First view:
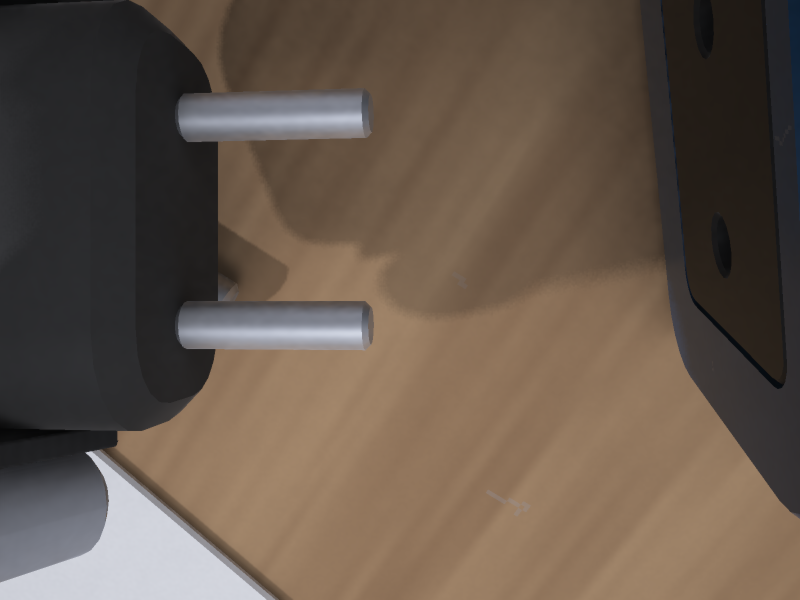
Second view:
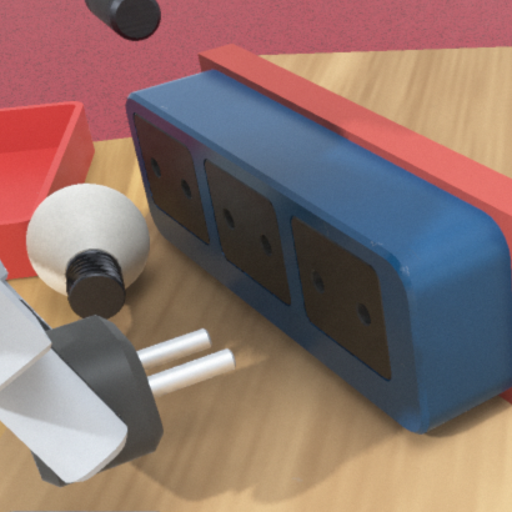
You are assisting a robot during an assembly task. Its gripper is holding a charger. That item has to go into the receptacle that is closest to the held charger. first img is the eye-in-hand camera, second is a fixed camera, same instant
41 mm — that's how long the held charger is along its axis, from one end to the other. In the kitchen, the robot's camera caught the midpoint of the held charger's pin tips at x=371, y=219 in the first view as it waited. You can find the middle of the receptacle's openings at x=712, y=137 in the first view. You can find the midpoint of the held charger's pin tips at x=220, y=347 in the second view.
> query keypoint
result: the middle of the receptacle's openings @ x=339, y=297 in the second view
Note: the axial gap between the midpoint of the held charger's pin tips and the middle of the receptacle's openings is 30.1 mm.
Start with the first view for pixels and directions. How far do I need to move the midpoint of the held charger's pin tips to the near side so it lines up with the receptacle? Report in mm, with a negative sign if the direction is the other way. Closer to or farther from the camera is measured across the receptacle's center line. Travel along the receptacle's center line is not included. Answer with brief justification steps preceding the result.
The first view: leading end at x=371, y=219, receptacle at x=712, y=137
The second view: leading end at x=220, y=347, receptacle at x=339, y=297
Let g be the gap along the axis, d the offset away from the first view's camera, and s the offset downward in the first view
s ≈ 2.1 mm
In the first view it looks 28.8 mm out along the axis: 0.97 g + 0.25 d = 28.8
In the second view it looks -0.2 mm across the axis (down is positive): 0.89 d + 0.45 s = -0.2
Solving: g = 30.0 mm, d = -1.3 mm
So: -1.3
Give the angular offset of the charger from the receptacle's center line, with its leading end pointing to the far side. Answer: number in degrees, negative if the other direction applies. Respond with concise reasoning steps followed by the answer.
If it were straight, the charger would be seen about 99° from end-on
It's seen about 99° from end-on
Its back end leans 99 - 99 = 0°
So: 0
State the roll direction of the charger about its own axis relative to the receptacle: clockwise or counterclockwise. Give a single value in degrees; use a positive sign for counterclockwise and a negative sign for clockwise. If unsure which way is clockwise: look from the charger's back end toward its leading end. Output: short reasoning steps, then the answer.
Across its leading end, its midline runs from x=371, y=89 to x=371, y=349
Matched to the receptacle, that would run from x=365, y=85 to x=375, y=342
So it's rolled about 15° counterclockwise
So: +15
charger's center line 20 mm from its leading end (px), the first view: x=156, y=221
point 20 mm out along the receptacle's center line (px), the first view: x=480, y=176
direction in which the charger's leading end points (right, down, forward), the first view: [0.99, 0.00, -0.11]
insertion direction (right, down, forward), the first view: [0.98, -0.15, -0.14]
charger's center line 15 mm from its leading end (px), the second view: x=149, y=372
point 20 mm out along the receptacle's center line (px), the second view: x=260, y=331
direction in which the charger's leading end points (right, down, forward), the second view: [0.85, -0.32, 0.41]
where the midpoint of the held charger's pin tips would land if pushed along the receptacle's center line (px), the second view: x=343, y=294
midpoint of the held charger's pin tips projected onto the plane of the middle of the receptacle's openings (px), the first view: x=719, y=162
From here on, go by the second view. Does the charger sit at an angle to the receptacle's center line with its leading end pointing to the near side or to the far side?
near side
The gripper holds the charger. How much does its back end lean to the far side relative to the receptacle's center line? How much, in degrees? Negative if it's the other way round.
+8
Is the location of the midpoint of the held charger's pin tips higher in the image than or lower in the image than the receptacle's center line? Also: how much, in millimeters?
higher, 0.2 mm
